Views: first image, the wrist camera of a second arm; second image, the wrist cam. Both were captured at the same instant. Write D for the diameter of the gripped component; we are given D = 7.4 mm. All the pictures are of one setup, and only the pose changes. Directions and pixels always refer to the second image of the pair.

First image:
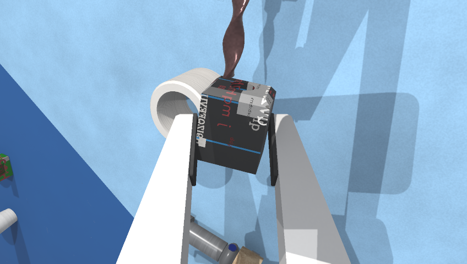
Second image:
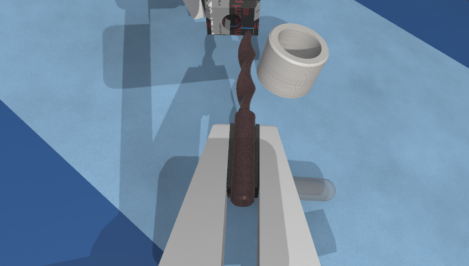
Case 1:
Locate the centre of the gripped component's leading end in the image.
(247, 37)
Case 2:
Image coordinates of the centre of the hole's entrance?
(232, 22)
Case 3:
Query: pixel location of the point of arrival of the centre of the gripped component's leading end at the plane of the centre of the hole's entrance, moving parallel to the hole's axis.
(247, 36)
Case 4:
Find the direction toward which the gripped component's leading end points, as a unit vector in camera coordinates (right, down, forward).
[0.04, -0.83, 0.56]
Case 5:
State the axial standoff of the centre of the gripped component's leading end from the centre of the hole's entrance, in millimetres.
0.2

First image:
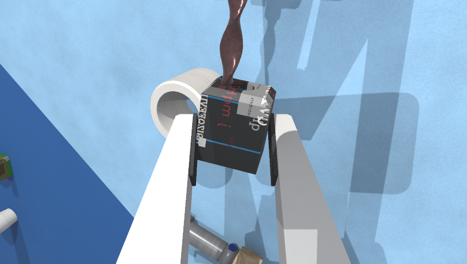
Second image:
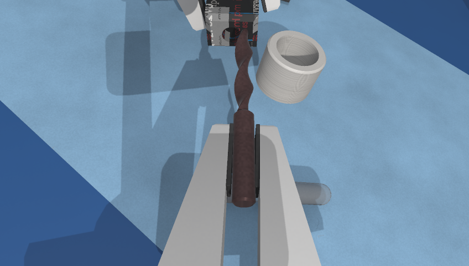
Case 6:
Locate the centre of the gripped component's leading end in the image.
(243, 35)
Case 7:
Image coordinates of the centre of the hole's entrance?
(231, 34)
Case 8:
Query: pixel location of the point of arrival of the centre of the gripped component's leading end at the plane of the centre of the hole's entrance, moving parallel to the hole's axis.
(243, 34)
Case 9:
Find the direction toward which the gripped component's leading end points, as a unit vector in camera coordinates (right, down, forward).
[0.02, -0.84, 0.54]
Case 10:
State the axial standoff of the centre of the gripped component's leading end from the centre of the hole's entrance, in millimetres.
0.2

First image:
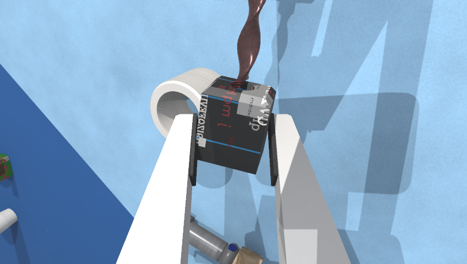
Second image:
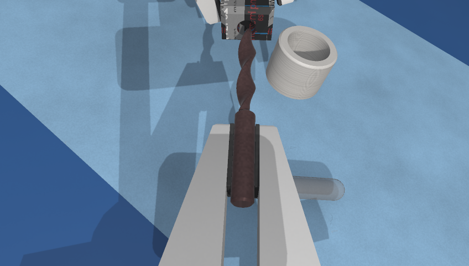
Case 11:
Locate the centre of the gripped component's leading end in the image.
(247, 35)
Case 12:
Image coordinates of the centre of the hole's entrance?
(246, 28)
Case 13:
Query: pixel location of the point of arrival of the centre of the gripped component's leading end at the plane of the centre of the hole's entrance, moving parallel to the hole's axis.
(247, 31)
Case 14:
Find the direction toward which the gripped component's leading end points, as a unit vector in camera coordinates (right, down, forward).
[0.04, -0.84, 0.54]
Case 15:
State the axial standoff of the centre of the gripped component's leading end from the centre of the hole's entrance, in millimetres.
2.0

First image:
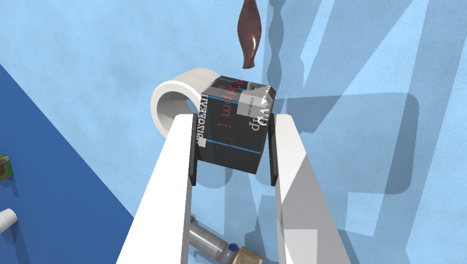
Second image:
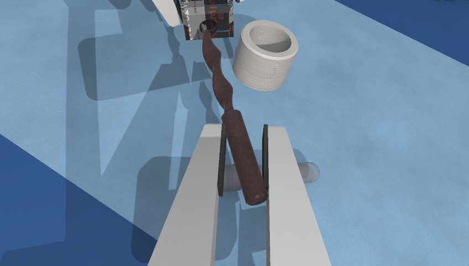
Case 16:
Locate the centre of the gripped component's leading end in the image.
(206, 36)
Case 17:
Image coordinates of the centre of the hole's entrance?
(208, 27)
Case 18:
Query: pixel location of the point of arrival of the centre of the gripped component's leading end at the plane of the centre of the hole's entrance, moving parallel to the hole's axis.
(205, 24)
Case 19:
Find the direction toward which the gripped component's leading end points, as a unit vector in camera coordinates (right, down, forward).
[-0.25, -0.82, 0.51]
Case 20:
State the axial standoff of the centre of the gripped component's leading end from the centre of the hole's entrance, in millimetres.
7.3

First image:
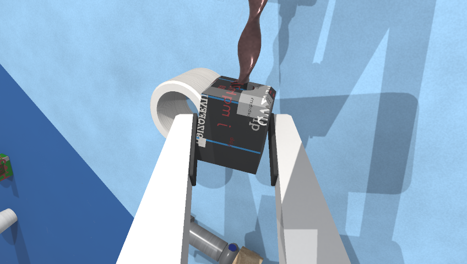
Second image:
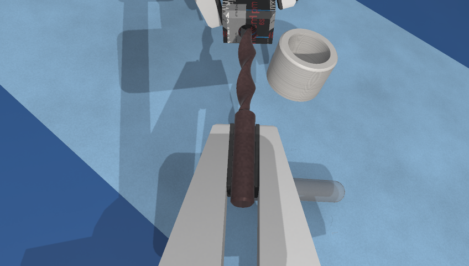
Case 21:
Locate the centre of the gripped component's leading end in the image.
(247, 35)
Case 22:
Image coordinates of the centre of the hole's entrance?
(247, 32)
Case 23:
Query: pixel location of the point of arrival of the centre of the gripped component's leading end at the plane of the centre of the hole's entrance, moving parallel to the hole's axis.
(247, 32)
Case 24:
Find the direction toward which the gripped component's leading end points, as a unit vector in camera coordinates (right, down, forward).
[0.04, -0.84, 0.54]
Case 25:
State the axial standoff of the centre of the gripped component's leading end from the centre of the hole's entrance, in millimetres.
1.8

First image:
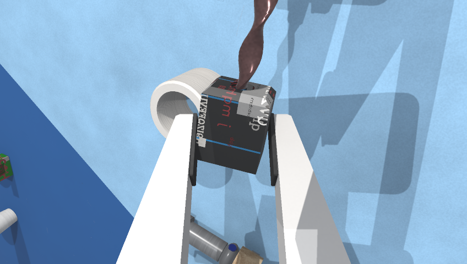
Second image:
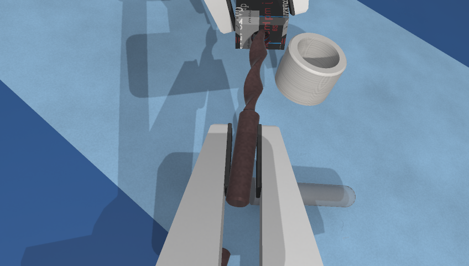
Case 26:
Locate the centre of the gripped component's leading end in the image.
(260, 35)
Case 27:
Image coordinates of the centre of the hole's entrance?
(260, 38)
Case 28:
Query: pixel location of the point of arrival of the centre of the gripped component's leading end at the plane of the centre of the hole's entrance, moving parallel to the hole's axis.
(260, 35)
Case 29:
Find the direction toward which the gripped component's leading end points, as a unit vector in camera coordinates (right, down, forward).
[0.14, -0.84, 0.53]
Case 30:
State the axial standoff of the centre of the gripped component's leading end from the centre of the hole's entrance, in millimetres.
0.3
